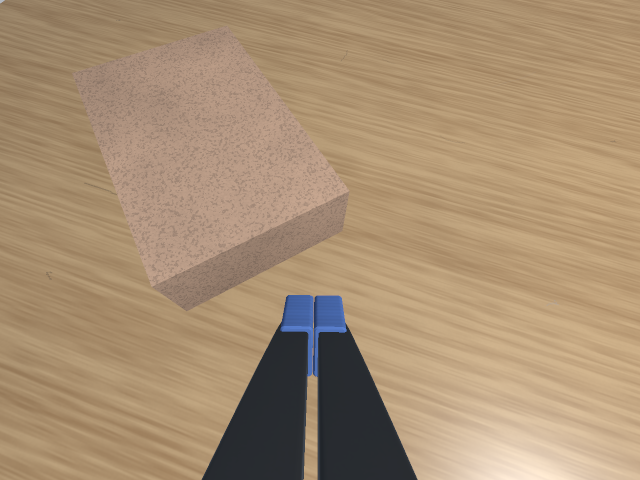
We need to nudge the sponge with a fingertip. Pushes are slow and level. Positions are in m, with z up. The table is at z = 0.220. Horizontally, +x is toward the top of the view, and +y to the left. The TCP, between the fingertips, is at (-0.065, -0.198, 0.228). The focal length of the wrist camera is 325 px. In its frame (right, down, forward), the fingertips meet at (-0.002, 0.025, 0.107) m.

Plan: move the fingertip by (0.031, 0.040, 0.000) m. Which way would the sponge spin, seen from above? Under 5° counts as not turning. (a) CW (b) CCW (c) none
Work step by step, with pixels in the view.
The push goes from (313, 317) to (207, 232).
In the view, it goes mostly left.
The center of mass is at (209, 153). Projected to the push's height, it's at (213, 163).
The push's line passes below the center of mass.
Pushing left, below the center of mass, turns it clockwise.
Answer: a

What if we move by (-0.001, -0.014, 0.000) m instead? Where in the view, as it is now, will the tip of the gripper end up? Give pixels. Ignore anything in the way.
(356, 320)

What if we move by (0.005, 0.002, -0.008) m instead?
(307, 307)
